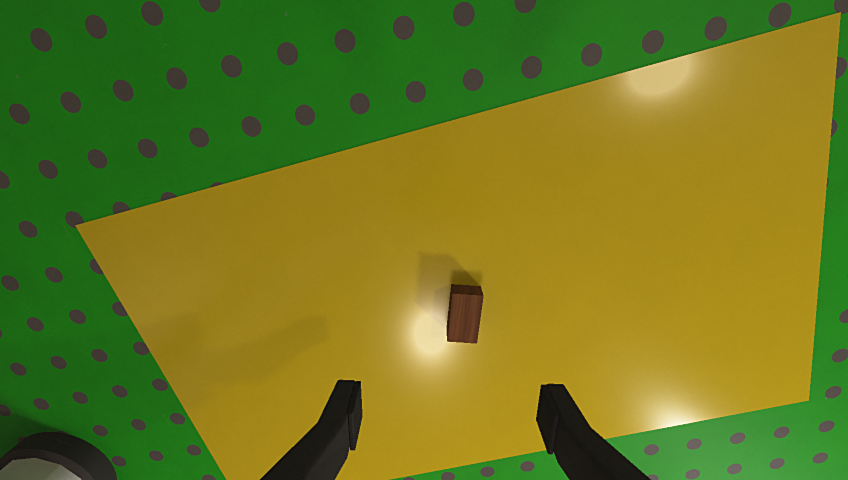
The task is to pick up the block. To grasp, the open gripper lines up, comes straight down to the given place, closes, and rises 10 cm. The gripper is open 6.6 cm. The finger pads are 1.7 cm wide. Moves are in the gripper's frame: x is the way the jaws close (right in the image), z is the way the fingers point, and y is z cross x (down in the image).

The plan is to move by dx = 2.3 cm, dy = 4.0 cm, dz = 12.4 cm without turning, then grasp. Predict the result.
It's held firmly, and lifts cleanly.
